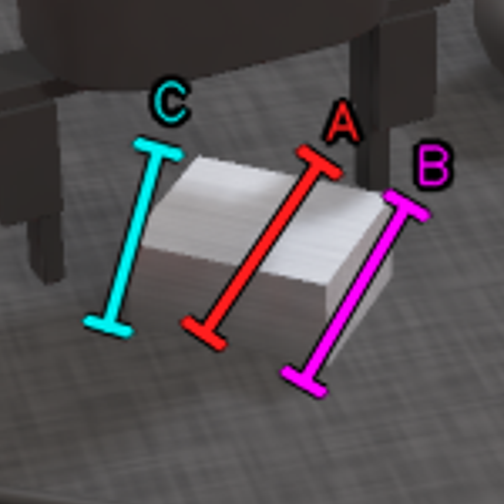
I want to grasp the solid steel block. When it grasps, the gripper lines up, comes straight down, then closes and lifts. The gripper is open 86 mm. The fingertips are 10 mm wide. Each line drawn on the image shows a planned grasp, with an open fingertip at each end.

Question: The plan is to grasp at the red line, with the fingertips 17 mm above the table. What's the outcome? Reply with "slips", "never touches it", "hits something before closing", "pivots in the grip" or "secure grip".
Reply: secure grip
